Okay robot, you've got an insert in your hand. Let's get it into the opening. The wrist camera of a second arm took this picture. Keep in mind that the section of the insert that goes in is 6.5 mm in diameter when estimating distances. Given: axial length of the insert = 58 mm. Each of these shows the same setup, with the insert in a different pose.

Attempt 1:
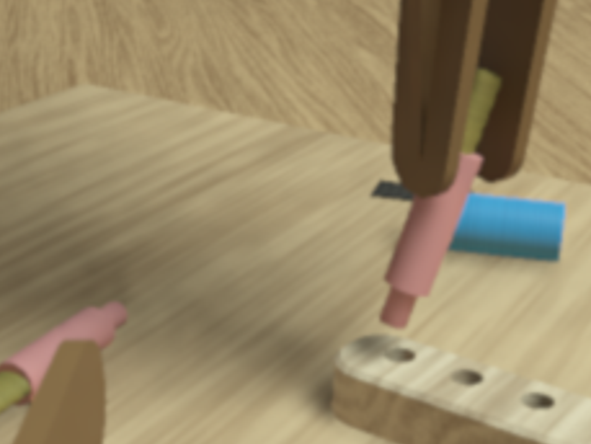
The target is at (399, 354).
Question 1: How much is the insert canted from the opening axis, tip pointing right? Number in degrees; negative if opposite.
-17

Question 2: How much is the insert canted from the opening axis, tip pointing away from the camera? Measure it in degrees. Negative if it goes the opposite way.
-10

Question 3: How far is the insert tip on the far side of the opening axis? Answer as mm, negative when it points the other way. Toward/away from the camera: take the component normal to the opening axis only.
-2

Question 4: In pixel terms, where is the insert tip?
(392, 323)

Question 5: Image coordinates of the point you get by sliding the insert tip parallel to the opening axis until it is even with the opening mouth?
(389, 357)

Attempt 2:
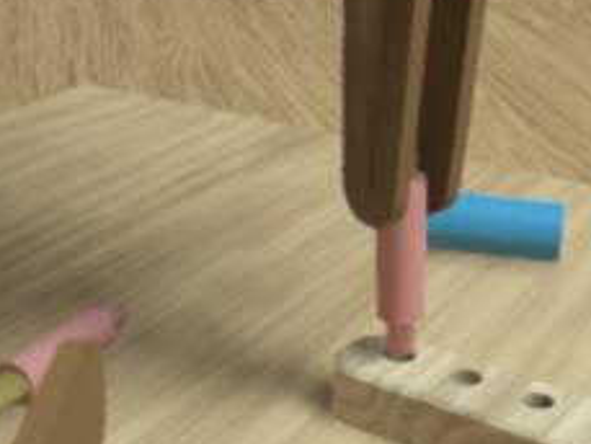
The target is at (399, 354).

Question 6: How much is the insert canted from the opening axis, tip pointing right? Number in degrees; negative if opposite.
3

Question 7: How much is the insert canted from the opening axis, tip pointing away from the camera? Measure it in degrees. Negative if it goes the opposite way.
3

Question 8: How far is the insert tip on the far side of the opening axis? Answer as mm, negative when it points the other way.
0

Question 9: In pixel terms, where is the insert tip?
(400, 349)

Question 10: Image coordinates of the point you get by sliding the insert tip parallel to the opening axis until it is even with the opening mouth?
(400, 355)

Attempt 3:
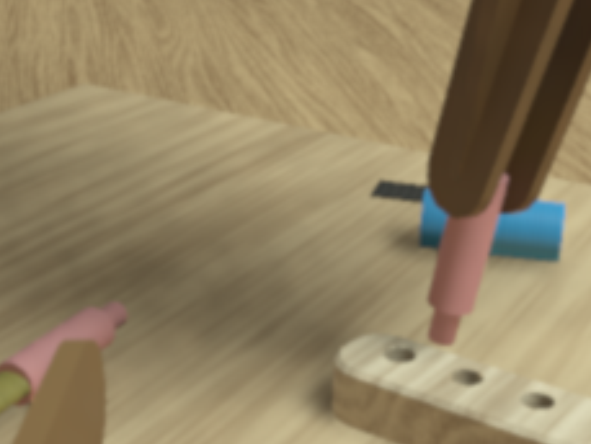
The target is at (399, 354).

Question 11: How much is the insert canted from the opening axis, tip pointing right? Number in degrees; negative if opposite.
-9

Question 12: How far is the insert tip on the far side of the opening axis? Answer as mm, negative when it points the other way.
6

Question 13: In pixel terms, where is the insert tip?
(440, 339)

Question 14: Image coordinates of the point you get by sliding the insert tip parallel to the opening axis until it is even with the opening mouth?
(440, 345)

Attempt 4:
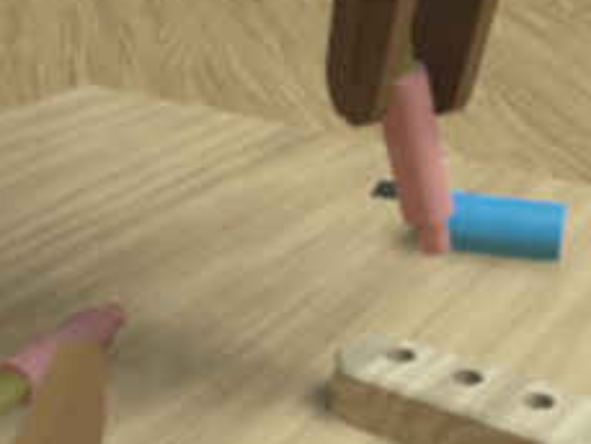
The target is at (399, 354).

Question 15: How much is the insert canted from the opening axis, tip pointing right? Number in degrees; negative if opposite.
14

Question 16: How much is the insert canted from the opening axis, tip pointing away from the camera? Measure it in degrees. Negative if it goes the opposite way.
11

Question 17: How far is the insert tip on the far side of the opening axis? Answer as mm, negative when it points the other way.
-6

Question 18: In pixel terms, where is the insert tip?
(435, 248)

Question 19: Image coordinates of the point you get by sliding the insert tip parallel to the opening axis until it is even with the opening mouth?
(425, 370)

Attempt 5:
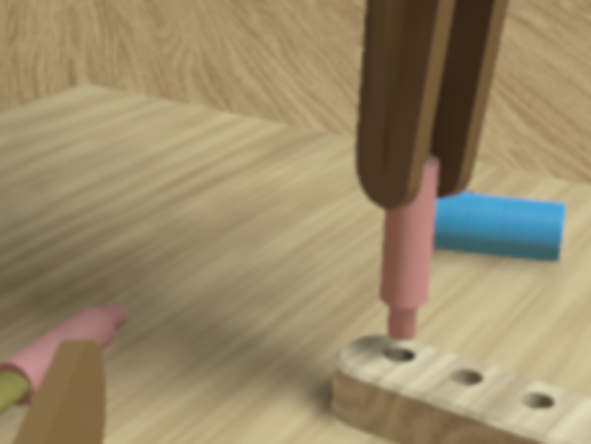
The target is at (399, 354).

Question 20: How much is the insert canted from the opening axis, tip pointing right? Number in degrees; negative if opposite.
0

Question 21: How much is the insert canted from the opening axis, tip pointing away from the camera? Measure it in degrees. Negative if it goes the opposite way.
0

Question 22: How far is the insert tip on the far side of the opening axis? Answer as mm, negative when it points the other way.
0

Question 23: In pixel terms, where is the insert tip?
(401, 334)

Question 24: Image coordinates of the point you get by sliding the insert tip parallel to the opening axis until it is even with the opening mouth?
(399, 354)

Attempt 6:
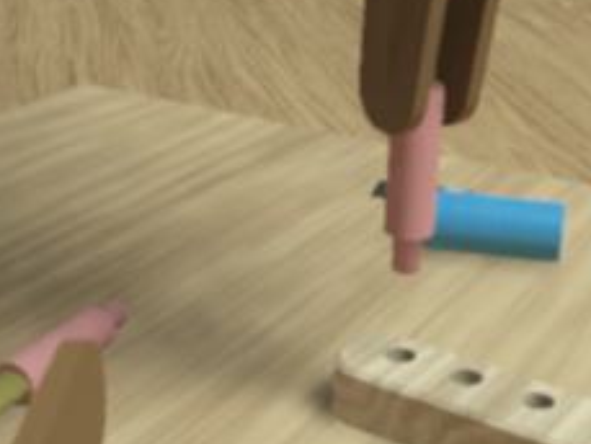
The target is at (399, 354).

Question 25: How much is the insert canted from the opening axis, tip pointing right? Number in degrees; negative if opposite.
0

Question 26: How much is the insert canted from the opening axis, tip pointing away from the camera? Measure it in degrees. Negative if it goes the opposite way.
0

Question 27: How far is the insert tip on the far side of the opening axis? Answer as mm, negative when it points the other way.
0

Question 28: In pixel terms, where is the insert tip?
(405, 268)

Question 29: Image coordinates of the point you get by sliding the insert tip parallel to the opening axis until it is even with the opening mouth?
(399, 354)

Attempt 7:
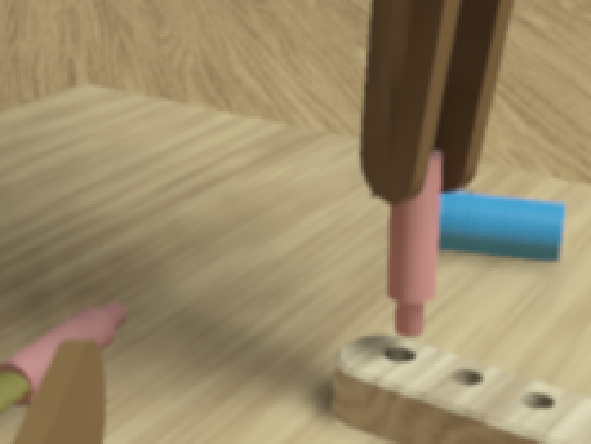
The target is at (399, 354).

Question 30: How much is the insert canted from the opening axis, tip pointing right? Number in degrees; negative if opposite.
1

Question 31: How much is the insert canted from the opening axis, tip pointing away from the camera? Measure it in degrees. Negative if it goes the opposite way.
-1

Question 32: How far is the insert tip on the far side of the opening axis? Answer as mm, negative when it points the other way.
0

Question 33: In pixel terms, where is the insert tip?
(409, 331)

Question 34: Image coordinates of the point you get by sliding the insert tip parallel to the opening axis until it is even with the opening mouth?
(407, 355)

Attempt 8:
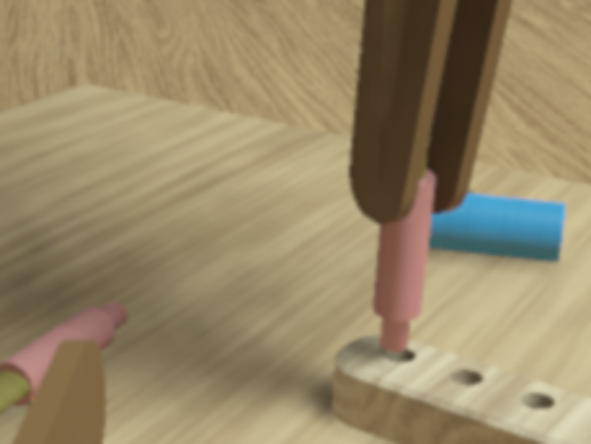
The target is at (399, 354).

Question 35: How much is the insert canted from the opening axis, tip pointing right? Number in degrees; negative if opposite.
-1

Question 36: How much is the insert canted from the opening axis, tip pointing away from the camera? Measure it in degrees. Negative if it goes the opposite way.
5

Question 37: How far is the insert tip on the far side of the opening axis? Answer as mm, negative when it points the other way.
-2

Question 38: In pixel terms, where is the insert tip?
(394, 344)

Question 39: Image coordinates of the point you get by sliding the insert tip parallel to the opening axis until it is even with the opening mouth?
(393, 357)
